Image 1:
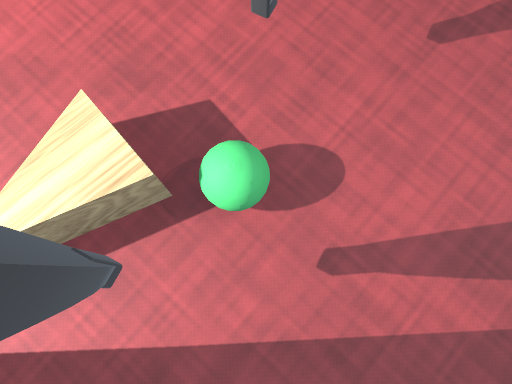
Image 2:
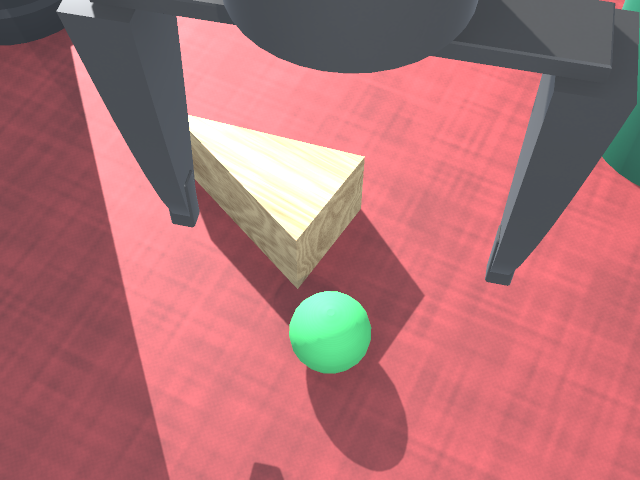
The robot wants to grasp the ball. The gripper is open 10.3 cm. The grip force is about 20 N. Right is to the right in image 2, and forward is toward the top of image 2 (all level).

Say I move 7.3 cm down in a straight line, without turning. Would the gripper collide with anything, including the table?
Yes
